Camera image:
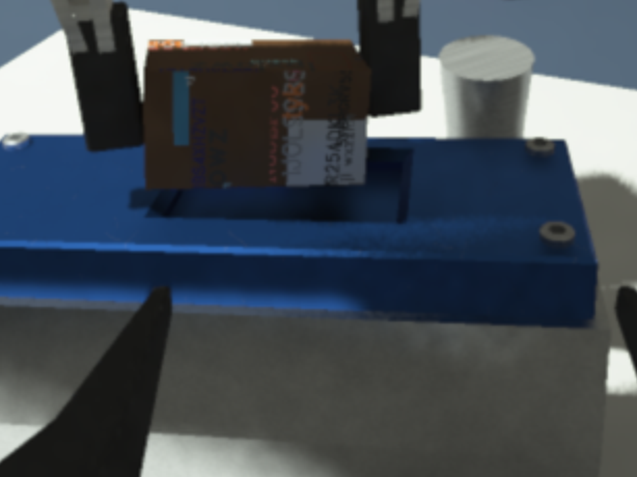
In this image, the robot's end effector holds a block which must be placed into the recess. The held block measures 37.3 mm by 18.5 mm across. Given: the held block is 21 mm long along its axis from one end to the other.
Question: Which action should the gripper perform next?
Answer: Tilt the block's rear end 7° left and 4° to the near side, pivoting on its leading end. Roll it 17° clockwise, as seen from its rear end. Shift the block 5.8 mm right and 1.5 mm to the near side. Then push it straight in.

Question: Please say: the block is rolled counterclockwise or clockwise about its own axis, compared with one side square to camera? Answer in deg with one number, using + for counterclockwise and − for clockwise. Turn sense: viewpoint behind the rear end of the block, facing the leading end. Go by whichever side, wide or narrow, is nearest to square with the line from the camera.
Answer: 4

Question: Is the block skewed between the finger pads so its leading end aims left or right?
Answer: Left
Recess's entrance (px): (286, 180)
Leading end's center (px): (253, 165)
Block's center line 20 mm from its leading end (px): (255, 60)
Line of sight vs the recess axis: 60°
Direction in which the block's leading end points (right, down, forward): [-0.05, 0.96, 0.29]
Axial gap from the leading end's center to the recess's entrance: 2.9 mm
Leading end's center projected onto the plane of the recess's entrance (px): (254, 179)
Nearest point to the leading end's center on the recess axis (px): (285, 166)
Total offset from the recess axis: 6.0 mm
